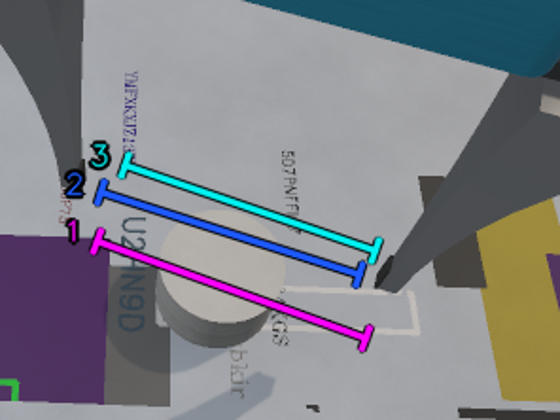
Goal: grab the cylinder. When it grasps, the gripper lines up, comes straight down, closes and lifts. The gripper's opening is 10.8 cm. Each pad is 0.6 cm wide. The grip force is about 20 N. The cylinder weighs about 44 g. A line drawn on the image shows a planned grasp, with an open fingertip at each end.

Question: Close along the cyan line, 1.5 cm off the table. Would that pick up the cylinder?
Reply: No
